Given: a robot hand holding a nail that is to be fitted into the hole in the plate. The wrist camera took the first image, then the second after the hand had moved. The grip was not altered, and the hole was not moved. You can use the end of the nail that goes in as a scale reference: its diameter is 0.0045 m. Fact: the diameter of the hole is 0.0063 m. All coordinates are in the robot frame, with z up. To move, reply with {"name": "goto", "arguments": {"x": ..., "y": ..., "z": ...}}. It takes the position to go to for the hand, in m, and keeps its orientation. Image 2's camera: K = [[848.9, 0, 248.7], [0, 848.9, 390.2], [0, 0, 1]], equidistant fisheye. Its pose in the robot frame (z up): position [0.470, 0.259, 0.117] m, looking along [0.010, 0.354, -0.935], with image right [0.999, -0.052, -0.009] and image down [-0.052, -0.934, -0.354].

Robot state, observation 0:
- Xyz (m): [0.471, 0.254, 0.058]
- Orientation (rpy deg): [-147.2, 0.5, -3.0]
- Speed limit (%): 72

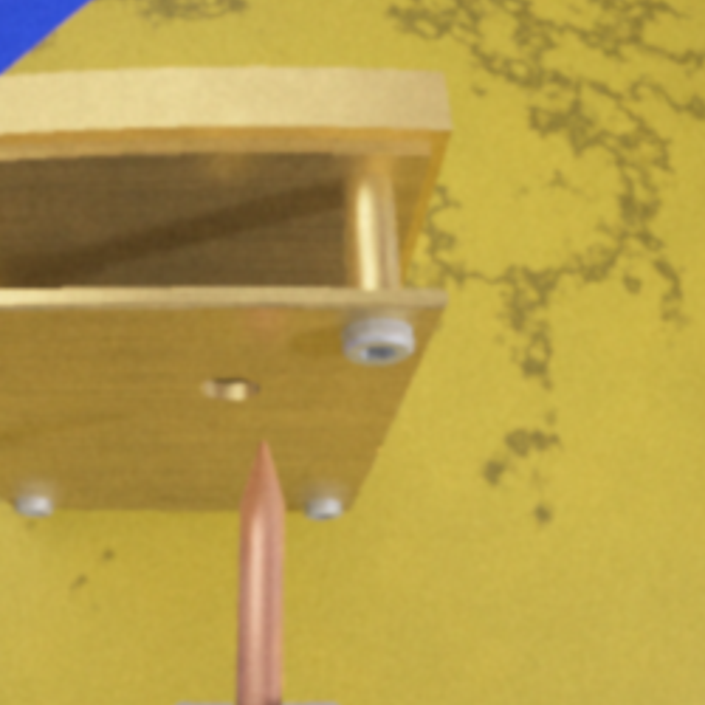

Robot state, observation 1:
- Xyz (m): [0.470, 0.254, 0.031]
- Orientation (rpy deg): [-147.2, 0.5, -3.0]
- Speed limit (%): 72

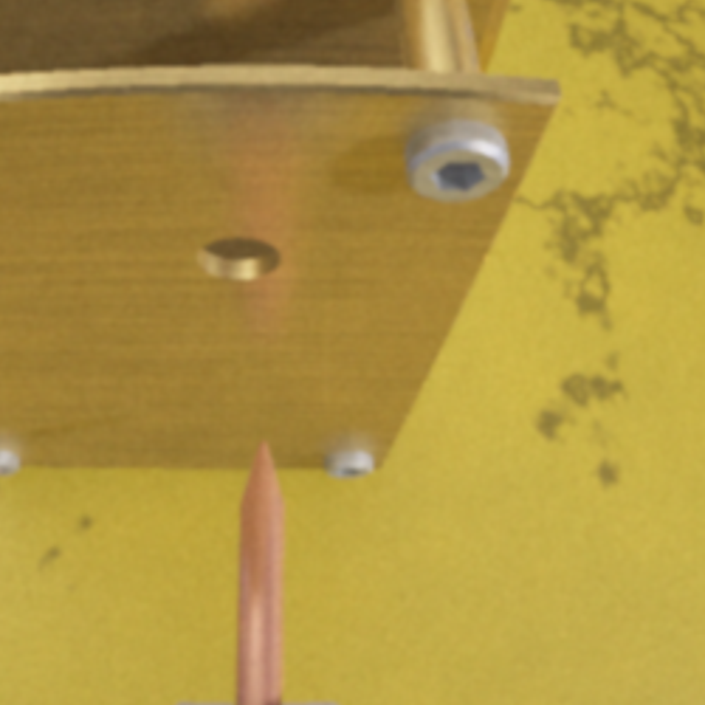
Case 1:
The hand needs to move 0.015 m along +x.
{"name": "goto", "arguments": {"x": 0.485, "y": 0.254, "z": 0.031}}
